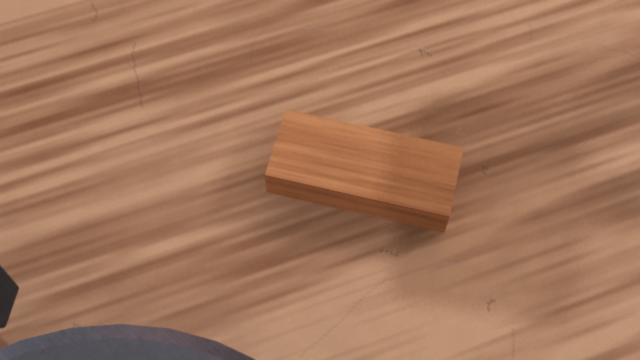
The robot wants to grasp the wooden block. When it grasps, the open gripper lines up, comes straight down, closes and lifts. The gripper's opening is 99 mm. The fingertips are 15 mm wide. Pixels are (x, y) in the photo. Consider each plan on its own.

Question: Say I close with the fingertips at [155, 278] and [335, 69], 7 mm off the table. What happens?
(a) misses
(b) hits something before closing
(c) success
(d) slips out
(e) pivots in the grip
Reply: d

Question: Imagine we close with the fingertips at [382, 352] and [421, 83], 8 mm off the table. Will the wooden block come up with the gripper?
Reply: Yes

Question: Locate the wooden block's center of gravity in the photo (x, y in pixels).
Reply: [364, 170]

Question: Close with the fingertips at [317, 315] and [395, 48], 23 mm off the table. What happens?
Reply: The fingers miss it, and close on air.

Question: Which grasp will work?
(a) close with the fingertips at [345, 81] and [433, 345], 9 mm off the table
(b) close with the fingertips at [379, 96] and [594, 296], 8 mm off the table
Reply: (a)
